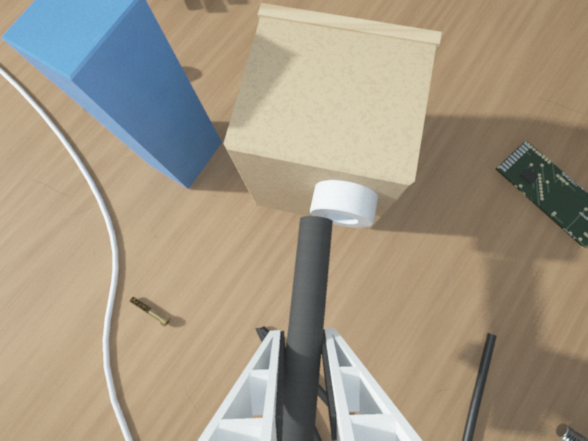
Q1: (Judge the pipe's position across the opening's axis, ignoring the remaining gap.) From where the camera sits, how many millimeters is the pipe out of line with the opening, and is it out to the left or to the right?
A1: 8.1 mm, to the left

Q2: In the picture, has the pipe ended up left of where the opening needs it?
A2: Yes

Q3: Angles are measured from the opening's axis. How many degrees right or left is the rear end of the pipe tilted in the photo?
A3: 6° right.

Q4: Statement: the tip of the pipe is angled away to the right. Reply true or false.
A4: false

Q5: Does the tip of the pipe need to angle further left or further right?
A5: Further right
